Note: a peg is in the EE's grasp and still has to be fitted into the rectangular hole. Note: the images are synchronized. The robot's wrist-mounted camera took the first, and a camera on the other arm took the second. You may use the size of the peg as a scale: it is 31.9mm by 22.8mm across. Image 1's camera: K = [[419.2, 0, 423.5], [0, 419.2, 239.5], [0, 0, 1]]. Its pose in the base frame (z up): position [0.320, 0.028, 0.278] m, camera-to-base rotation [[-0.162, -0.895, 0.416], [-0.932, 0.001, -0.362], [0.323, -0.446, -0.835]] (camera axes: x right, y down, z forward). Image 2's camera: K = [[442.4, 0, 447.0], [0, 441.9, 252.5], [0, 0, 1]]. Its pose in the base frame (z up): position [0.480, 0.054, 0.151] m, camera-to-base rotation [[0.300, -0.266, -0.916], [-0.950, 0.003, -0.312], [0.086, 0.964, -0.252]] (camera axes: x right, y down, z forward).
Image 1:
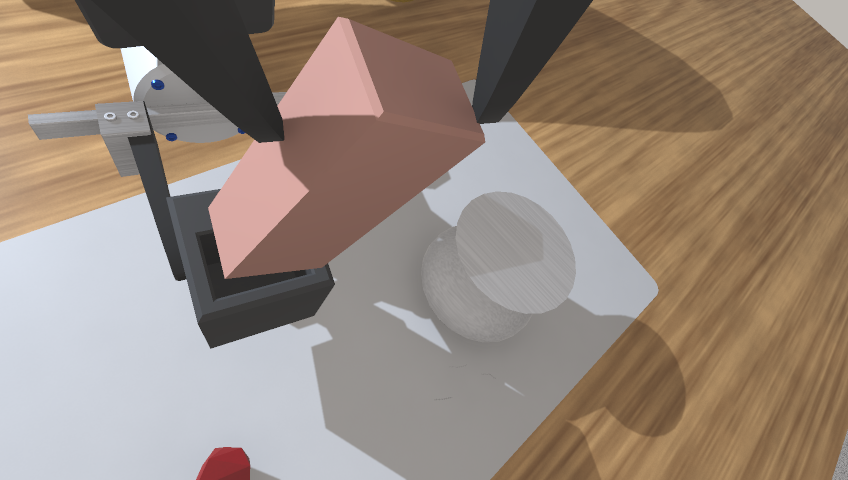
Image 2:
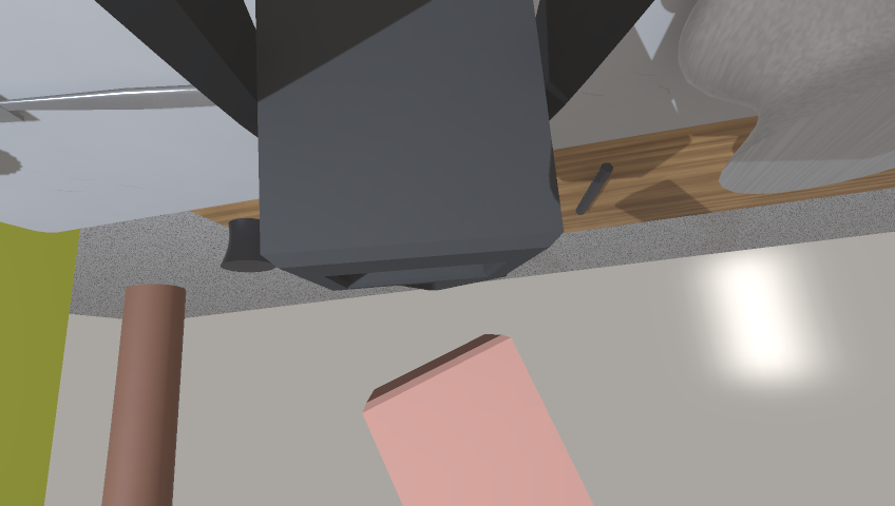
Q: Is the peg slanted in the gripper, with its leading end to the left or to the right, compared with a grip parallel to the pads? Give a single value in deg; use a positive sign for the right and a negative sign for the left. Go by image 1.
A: -40
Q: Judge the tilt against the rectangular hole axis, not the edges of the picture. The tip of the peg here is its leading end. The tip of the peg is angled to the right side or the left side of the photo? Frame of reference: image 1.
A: It is angled to the left side.
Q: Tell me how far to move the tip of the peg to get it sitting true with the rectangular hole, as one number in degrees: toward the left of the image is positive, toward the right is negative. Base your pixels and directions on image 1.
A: -20°
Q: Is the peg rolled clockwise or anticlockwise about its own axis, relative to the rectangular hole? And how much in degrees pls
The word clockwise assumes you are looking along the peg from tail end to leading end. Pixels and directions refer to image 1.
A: 2 degrees clockwise
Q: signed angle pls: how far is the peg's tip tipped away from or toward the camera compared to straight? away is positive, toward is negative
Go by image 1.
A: -7°
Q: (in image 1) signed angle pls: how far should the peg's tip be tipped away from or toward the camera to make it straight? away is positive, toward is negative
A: +7°
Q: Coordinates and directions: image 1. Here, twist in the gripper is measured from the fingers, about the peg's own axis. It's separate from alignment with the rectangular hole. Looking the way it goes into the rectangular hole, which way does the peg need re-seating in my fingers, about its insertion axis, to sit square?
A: Clockwise
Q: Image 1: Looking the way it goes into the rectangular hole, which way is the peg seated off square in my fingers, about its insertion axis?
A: Counterclockwise
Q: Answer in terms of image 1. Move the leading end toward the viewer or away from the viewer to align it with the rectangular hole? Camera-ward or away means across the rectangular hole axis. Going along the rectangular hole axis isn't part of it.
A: Away
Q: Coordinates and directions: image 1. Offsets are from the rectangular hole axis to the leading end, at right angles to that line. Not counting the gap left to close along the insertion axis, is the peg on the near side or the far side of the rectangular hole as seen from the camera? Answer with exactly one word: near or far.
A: near
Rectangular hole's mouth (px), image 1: x=257, y=254
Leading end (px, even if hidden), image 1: x=267, y=241
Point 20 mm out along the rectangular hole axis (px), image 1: x=258, y=233
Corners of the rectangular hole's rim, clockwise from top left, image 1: x=198, y=234, x=293, y=215, x=312, y=272, x=215, y=298
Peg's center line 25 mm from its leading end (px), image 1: x=303, y=204
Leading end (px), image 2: x=432, y=364
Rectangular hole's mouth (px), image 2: x=417, y=276
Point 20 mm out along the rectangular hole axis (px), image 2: x=425, y=370
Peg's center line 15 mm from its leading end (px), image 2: x=462, y=428
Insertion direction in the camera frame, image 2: [-0.09, -0.98, 0.16]
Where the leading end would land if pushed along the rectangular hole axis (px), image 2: x=425, y=277
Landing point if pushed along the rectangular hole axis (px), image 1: x=264, y=260
